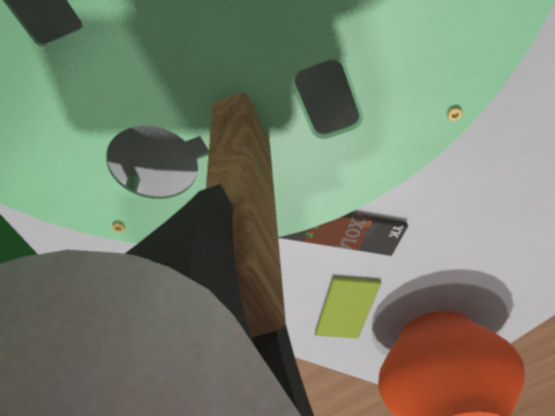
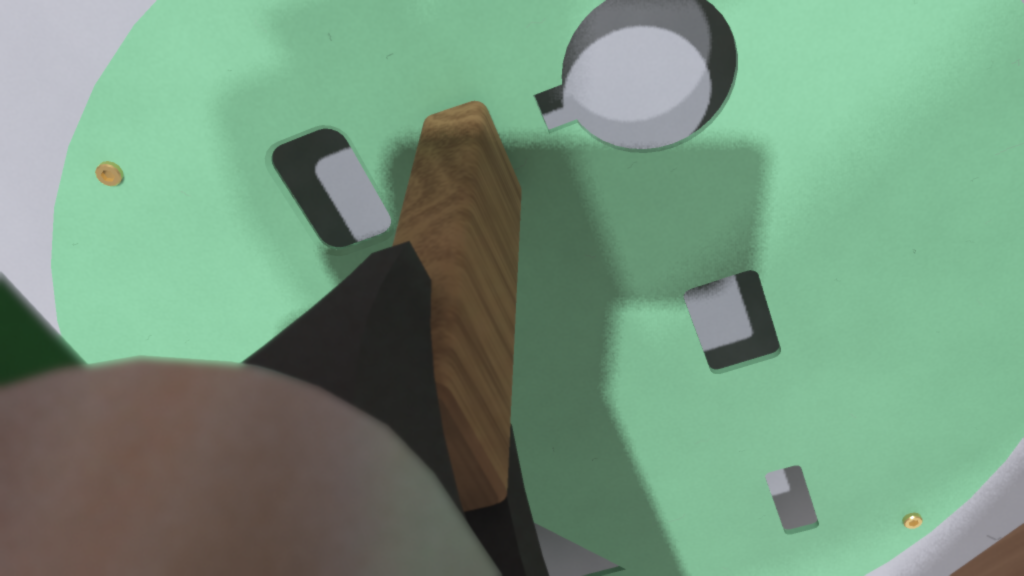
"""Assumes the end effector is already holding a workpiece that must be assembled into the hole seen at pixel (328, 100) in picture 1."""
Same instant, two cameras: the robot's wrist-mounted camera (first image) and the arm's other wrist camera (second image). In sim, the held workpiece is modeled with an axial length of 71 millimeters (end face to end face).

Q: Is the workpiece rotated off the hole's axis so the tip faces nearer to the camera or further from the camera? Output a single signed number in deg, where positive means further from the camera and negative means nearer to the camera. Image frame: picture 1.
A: 1
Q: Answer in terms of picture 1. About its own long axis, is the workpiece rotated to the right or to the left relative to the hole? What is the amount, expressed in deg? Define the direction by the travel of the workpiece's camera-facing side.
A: Right, 1°
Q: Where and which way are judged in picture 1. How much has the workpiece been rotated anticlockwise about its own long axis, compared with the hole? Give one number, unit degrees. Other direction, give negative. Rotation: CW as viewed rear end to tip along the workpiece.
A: -1
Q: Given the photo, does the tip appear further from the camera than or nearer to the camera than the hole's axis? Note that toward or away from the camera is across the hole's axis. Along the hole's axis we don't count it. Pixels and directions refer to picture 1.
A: Further
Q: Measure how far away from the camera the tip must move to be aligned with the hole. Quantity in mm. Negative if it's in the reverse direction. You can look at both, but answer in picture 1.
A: -6.1
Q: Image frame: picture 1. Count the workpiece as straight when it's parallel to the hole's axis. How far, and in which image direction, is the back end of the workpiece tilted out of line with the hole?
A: 2° to the right
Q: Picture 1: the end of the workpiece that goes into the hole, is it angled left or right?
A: left
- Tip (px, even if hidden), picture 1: (241, 124)
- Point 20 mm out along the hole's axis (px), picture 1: (335, 137)
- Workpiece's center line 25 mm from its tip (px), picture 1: (242, 172)
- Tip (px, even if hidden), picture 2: (473, 156)
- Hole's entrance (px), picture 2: (331, 193)
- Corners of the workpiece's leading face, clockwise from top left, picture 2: (426, 119), (479, 101), (518, 191), (468, 207)
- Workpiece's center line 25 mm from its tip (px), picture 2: (462, 234)
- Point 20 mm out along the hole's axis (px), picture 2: (312, 254)
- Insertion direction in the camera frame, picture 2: [-0.01, -0.58, 0.81]
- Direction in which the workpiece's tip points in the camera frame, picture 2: [0.03, -0.60, 0.80]
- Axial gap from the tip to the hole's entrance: 0.4 mm
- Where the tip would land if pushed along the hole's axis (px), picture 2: (474, 155)
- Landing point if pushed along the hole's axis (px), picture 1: (241, 123)
